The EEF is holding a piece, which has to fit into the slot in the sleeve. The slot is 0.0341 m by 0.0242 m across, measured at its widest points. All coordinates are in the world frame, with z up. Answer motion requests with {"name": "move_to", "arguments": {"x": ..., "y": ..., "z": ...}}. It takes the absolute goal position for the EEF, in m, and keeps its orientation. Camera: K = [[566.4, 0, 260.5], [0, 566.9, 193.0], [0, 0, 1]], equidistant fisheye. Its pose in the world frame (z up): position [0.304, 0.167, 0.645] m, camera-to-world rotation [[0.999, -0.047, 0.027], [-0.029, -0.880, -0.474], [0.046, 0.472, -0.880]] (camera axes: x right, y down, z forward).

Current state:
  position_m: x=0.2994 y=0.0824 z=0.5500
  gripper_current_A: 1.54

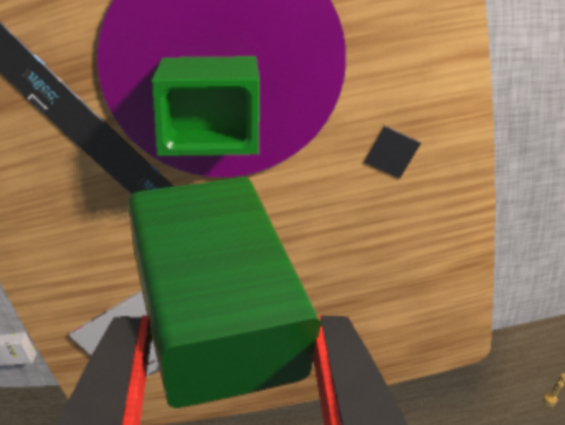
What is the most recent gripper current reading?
1.54 A

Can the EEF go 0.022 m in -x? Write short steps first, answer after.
Now at x=0.2994 y=0.0824 z=0.5500
Move by x=-0.0220 y=0.0000 z=0.0000
x: 0.2994 - 0.0220 = 0.2774
y: 0.0824 + 0.0000 = 0.0824
z: 0.5500 + 0.0000 = 0.5500
=> {"name": "move_to", "arguments": {"x": 0.2774, "y": 0.0824, "z": 0.5500}}
